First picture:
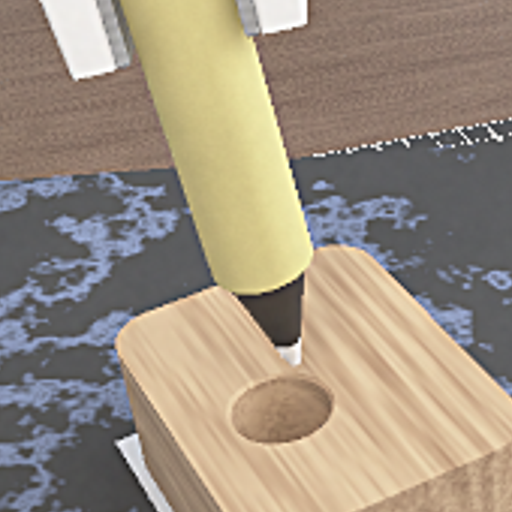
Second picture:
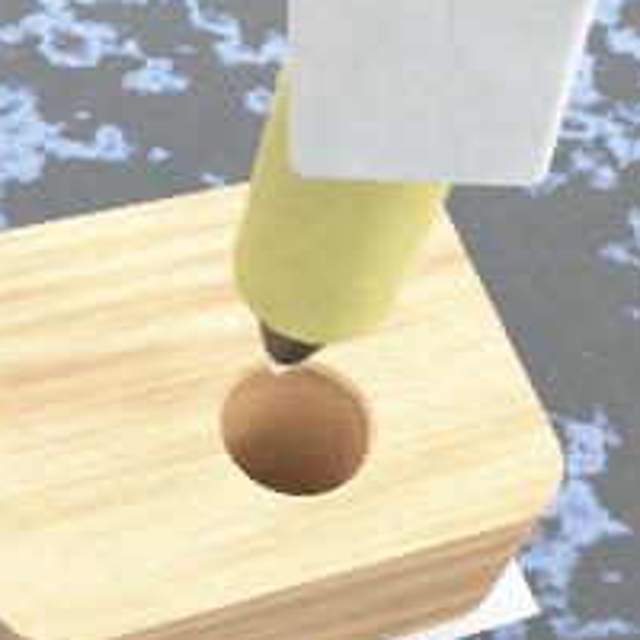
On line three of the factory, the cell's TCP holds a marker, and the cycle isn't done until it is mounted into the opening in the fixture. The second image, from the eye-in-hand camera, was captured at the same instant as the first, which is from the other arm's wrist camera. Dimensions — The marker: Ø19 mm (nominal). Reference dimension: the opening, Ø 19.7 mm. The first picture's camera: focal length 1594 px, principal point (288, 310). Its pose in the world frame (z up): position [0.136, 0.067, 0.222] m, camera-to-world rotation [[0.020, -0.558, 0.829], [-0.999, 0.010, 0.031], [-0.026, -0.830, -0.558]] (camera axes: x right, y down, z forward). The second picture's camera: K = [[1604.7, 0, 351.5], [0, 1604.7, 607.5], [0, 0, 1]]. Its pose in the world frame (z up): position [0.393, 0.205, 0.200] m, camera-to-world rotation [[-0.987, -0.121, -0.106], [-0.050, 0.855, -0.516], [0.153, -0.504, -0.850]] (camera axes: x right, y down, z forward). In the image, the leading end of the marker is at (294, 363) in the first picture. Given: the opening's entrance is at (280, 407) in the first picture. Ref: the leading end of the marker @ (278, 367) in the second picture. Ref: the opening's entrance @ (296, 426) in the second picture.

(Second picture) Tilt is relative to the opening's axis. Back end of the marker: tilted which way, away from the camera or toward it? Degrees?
Toward the camera, 6°
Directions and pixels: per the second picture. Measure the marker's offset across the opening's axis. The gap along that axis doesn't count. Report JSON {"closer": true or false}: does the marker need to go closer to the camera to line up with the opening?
{"closer": true}
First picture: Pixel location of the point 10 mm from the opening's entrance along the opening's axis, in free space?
(273, 367)
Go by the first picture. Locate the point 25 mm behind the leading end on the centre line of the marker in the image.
(262, 261)
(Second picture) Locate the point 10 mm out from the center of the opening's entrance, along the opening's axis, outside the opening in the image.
(310, 385)
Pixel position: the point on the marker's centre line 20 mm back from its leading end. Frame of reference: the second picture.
(307, 289)
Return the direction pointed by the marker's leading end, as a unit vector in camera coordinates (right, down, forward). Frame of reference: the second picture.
[-0.21, 0.30, 0.93]
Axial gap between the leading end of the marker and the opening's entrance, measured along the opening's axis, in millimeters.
7 mm
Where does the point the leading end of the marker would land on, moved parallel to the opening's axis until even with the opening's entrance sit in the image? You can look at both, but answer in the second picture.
(269, 398)
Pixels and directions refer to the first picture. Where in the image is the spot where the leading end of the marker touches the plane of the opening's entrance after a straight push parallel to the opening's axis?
(298, 392)
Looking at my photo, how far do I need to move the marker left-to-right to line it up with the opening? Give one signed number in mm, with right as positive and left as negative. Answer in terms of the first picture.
-4 mm
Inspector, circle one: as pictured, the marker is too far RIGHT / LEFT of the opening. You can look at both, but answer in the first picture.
Right
